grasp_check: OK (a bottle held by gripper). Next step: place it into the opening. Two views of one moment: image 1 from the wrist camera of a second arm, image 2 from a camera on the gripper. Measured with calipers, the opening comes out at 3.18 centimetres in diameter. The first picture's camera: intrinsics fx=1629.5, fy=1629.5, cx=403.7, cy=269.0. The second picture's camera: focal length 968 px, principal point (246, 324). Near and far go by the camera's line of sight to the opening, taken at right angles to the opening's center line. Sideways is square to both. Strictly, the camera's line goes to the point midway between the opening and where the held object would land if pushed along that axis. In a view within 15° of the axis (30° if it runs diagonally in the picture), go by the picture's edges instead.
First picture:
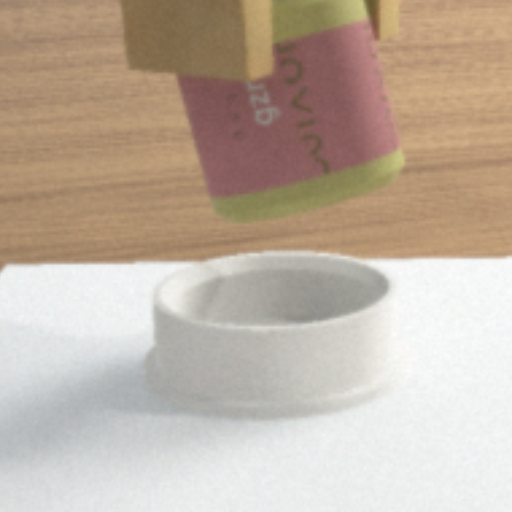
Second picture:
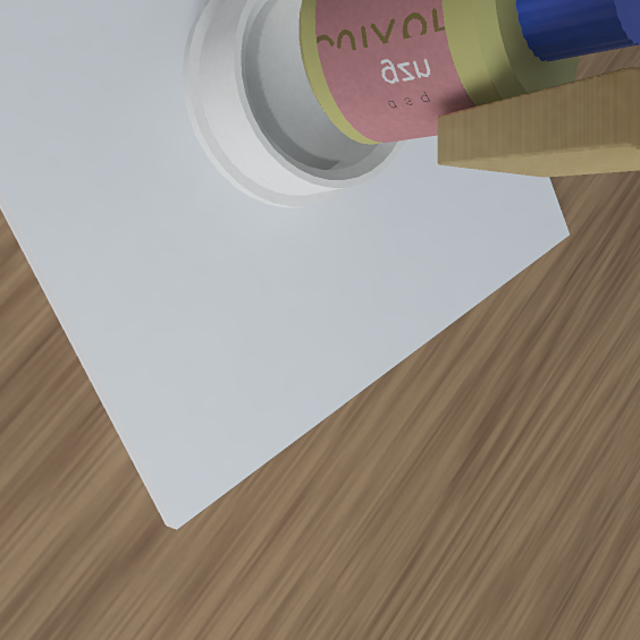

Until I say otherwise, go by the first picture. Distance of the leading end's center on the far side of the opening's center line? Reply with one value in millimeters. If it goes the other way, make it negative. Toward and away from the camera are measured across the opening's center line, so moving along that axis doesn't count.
-3.9

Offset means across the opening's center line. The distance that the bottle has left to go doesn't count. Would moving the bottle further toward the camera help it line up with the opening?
No

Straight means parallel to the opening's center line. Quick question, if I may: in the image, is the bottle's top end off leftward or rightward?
It is off 12.7° leftward.

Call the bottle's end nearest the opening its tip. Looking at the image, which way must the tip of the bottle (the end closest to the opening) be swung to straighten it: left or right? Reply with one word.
left

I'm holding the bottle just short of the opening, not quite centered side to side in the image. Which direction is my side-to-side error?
Rightward.

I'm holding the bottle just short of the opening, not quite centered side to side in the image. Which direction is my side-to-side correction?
Leftward.

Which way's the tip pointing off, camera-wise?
Toward the camera.

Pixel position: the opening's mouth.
(275, 287)

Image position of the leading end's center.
(313, 199)

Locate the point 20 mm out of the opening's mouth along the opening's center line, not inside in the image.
(270, 163)

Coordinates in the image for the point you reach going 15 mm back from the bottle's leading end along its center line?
(287, 103)

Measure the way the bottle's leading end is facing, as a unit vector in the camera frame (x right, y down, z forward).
[0.25, 0.96, 0.16]

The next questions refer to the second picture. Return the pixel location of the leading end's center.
(352, 47)

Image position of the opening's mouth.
(330, 74)

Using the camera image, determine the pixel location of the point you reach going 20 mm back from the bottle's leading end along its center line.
(470, 20)

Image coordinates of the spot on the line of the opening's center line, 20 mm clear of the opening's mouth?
(411, 45)

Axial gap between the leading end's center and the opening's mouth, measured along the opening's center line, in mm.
15.1 mm

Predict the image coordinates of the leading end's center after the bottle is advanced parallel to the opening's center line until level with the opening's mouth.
(295, 69)

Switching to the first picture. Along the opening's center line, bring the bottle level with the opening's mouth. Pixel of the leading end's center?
(316, 294)

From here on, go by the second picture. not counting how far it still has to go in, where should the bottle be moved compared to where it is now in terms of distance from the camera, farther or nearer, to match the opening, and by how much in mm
farther, 6.8 mm
